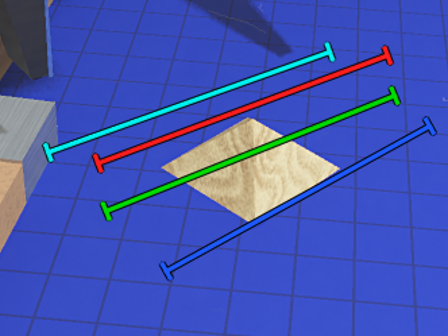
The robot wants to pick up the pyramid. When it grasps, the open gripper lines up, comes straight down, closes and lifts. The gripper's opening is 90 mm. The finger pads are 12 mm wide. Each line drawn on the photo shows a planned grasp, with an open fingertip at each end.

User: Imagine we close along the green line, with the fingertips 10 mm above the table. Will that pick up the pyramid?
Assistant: No.
